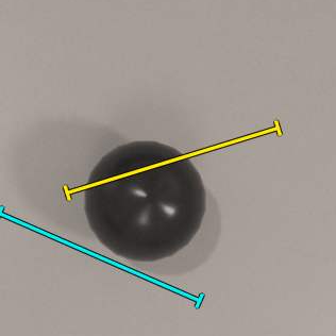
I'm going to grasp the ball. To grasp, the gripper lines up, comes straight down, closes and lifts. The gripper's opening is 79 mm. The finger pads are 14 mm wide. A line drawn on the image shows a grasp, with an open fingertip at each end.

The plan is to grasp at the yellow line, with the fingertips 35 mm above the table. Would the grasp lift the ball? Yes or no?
No
